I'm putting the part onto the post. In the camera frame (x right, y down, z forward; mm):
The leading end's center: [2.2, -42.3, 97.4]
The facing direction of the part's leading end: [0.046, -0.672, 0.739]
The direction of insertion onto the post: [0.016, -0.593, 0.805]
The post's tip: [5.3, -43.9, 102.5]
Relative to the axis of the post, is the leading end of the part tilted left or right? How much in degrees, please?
right, 1.7 degrees
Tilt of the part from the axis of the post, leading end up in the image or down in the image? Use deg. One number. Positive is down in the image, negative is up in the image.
-5.9
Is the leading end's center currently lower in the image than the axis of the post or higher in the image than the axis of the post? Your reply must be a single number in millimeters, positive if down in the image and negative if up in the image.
-2
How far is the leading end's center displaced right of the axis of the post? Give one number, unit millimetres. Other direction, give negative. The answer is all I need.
-3
